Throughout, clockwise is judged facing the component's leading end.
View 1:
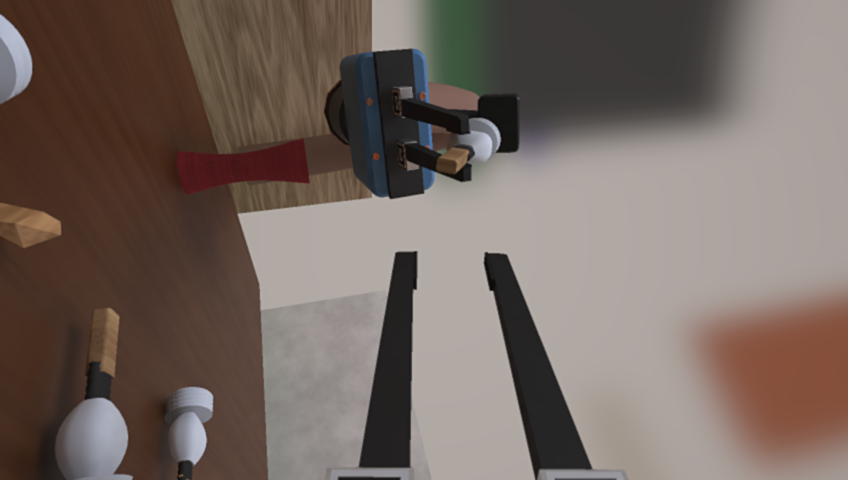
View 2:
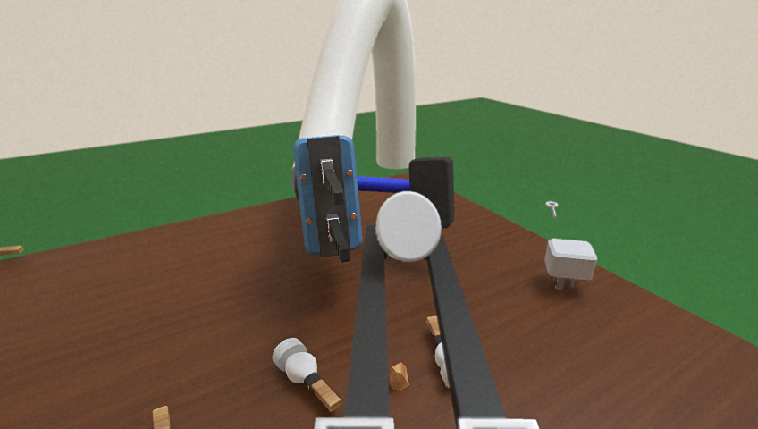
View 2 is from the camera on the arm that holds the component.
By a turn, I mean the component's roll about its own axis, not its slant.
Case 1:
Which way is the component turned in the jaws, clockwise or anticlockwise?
Clockwise
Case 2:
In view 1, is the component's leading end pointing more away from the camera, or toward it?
Toward
